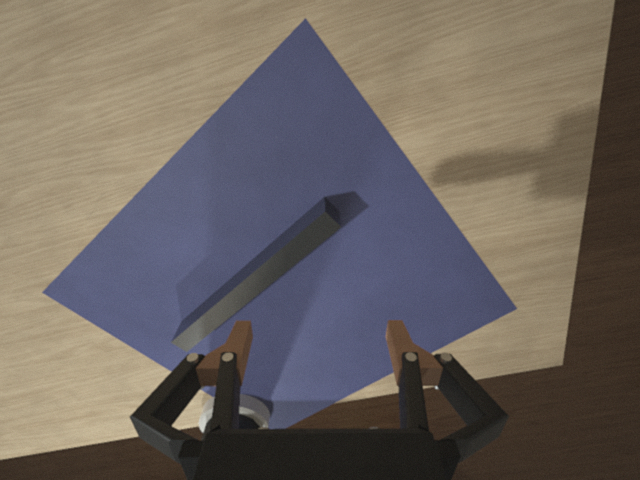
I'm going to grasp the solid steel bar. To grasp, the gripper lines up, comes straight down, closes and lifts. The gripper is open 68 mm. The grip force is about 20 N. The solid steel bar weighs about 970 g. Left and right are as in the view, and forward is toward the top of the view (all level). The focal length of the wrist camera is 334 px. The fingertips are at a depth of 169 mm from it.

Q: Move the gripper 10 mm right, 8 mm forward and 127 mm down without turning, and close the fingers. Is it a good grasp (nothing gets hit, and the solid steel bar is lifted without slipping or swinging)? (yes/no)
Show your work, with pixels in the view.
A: Open fingertips: (290, 207) and (373, 207)
Their height above the table: 19 mm
Way in: clear.
The fingers overlap it by 11 mm from their tips.
They meet a corner or a slope.
That's too steep for friction to hold.
Answer: no
